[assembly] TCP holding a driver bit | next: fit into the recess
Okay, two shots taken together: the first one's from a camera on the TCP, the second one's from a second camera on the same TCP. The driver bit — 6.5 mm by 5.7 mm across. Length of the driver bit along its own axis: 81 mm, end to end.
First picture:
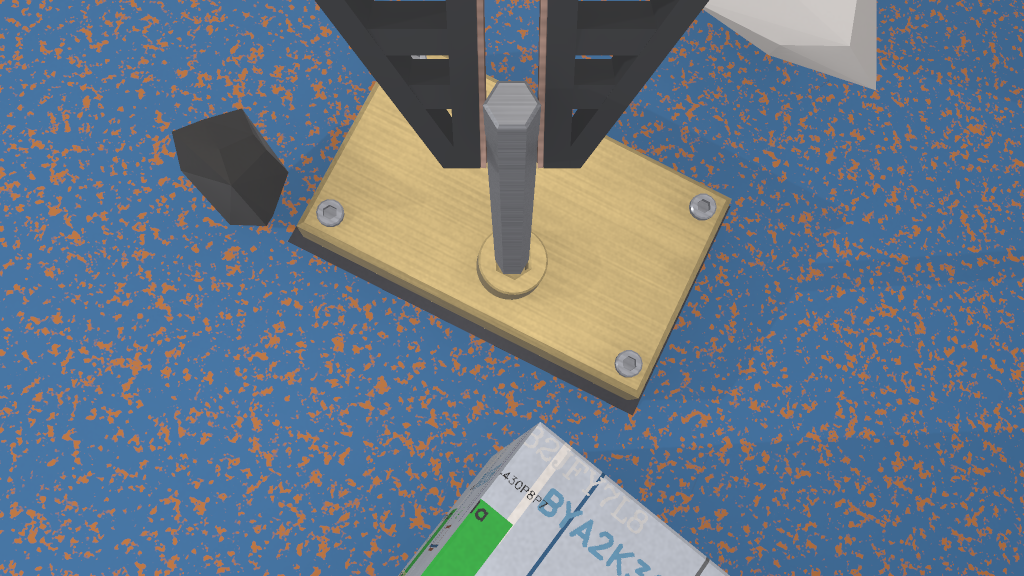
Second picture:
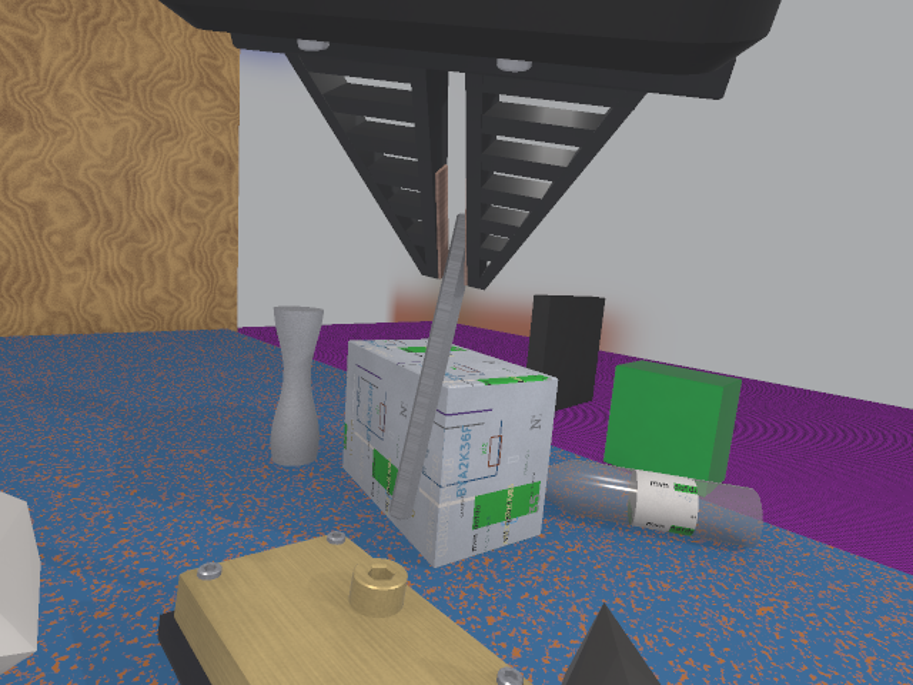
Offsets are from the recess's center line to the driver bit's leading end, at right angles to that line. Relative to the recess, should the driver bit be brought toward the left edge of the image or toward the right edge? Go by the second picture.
It should be brought toward the left edge.
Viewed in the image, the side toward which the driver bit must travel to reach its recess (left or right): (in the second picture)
Left
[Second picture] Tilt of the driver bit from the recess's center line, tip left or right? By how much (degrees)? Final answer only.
left, 4°
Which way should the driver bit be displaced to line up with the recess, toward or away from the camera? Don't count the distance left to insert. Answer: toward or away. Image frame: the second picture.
toward
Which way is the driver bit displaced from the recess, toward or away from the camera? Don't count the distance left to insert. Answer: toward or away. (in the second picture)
away
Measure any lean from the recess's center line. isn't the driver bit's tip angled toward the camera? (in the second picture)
no
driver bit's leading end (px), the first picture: (511, 260)
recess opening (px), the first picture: (513, 259)
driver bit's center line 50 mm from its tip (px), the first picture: (511, 184)
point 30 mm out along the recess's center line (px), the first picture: (527, 230)
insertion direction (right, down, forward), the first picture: [-0.08, 0.15, 0.99]
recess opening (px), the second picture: (380, 572)
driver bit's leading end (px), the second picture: (399, 514)
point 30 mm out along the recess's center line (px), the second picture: (398, 463)
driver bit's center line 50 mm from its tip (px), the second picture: (441, 335)
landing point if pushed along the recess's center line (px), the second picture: (390, 569)
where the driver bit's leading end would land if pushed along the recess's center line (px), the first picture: (505, 273)
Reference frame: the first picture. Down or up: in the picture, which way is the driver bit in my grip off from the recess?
down
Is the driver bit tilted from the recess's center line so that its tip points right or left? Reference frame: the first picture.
right
